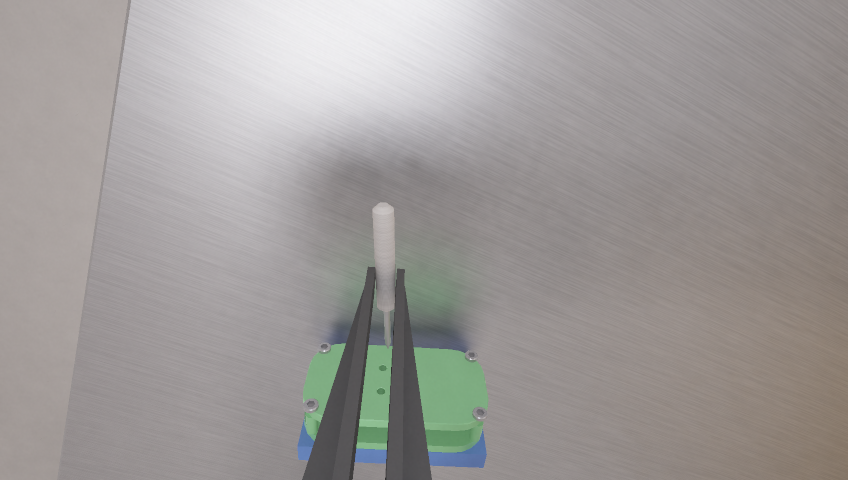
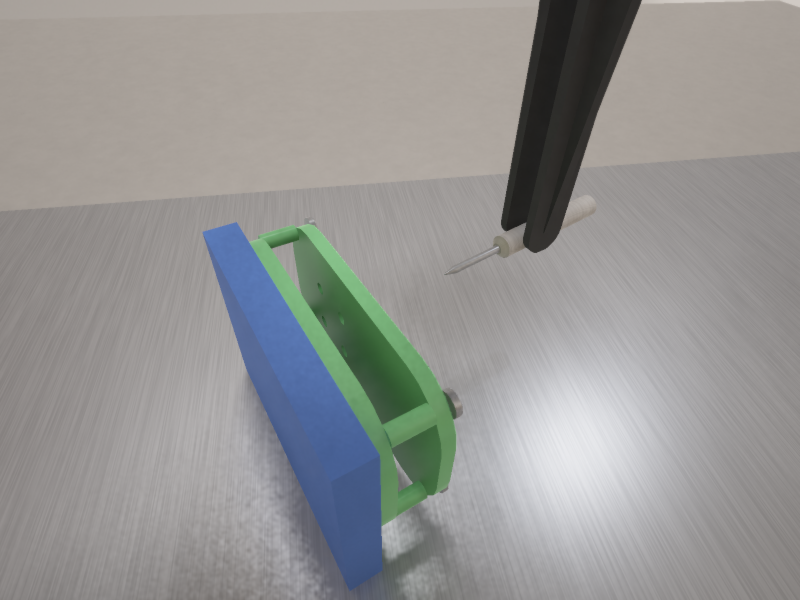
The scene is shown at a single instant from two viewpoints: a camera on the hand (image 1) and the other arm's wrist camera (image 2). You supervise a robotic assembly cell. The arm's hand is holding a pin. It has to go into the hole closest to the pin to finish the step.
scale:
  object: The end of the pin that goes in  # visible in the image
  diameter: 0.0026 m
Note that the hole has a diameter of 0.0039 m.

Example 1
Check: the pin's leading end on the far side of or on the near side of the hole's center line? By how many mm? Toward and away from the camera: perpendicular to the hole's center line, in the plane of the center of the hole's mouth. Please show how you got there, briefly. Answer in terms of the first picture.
The first picture: tip at (388, 348), hole at (381, 390)
The second picture: tip at (444, 274), hole at (354, 312)
Let g be the gap along the axis, d the offset away from the first picture's camera, and s the offset to the right in the first picture
s ≈ 1.9 mm
In the first picture it looks 17.2 mm out along the axis: 0.66 g + 0.75 d = 17.2
In the second picture it looks 29.7 mm out along the axis: 0.96 g - 0.22 d + 0.2 s = 29.7
Solving: g = 29.8 mm, d = -3.3 mm
Answer: 3.3 mm to the near side
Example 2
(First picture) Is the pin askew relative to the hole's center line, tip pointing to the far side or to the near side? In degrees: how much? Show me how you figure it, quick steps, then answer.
If it were straight, the pin would be seen about 46° from end-on
It's seen about 45° from end-on
Its tail end leans 46 - 45 = 1° to the near side, so its tip points to the far side
Answer: 1° to the far side
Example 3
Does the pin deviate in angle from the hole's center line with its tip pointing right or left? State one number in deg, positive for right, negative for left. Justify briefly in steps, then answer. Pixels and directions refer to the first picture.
Tip at (388, 348)
50 mm back along its center line: (384, 250)
If it were straight, that would be at (395, 250)
The difference has a component of 10.4 px left
At about 2.68 px/mm, that's 10.4 / 2.68 = 3.9 mm
Its tail end leans asin(3.9 / 50) = 4° that way, so its tip points right
Answer: +4
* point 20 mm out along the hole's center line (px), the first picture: (383, 359)
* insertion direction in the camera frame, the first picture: [-0.09, 0.86, 0.51]
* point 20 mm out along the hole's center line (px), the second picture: (413, 289)
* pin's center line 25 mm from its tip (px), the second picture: (503, 245)
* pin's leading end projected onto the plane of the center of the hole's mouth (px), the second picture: (357, 308)
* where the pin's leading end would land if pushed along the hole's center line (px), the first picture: (384, 396)
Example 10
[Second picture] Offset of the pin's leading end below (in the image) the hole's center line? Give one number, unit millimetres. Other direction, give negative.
-0.8
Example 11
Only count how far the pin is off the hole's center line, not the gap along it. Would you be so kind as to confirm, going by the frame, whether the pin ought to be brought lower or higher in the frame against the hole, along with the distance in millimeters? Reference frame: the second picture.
Lower, 0.8 mm
